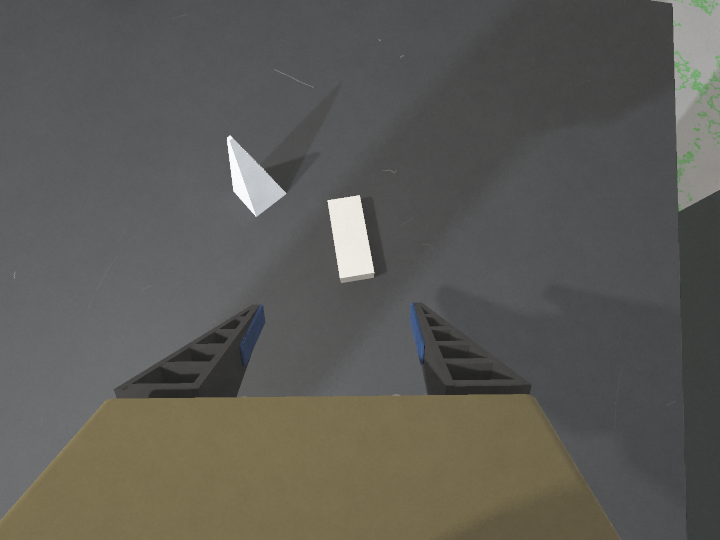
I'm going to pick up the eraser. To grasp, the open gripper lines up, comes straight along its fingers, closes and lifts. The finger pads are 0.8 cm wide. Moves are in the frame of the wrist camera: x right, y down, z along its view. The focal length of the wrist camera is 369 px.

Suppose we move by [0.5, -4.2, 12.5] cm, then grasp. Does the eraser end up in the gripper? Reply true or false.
true

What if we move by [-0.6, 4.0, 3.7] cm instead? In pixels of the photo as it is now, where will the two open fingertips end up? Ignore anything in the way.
[271, 385] and [386, 384]

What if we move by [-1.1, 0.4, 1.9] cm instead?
[250, 316] and [379, 315]

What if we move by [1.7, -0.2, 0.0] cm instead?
[307, 307] and [453, 305]

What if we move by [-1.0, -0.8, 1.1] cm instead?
[246, 291] and [381, 290]

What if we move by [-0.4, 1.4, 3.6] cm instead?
[276, 334] and [392, 332]

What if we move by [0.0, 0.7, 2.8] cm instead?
[280, 322] and [401, 320]

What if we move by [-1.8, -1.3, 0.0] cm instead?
[216, 280] and [362, 278]

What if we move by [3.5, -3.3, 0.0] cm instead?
[355, 228] and [501, 226]
